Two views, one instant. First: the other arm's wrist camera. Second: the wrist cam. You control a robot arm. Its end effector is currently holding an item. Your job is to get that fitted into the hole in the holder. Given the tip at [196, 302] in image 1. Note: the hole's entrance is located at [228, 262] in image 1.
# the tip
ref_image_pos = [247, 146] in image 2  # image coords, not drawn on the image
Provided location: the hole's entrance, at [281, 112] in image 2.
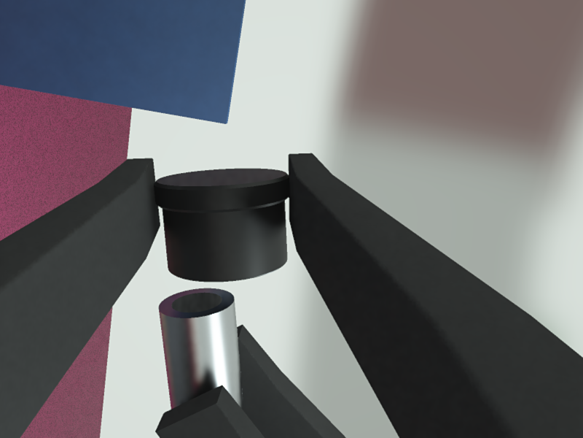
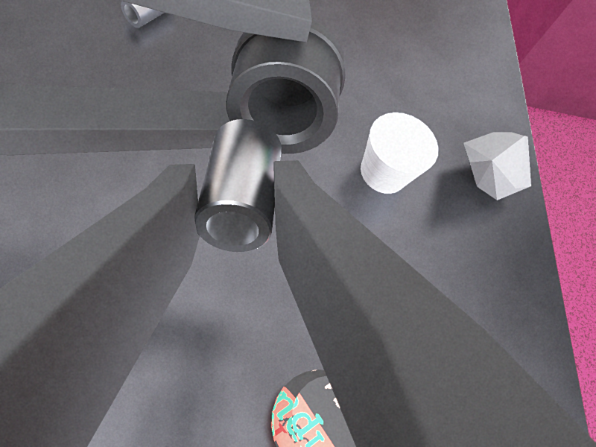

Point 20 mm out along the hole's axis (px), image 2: [273, 159]
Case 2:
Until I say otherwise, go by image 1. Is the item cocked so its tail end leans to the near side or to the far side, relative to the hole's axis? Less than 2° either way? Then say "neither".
neither
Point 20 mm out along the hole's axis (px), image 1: [233, 330]
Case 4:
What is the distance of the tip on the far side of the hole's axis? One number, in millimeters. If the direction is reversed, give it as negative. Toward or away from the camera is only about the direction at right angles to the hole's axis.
-6.9
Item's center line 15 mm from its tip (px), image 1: [202, 353]
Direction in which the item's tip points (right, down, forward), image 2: [0.05, -0.75, 0.65]
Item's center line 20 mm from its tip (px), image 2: [238, 196]
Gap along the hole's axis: 7.9 mm
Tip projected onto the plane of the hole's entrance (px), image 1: [194, 273]
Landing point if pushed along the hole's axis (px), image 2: [251, 129]
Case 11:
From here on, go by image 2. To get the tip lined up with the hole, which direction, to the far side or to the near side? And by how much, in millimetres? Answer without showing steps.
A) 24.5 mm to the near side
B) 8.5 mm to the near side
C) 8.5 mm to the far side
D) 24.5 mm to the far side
B
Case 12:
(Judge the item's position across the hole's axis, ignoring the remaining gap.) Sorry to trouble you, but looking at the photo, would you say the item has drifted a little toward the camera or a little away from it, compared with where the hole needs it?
away
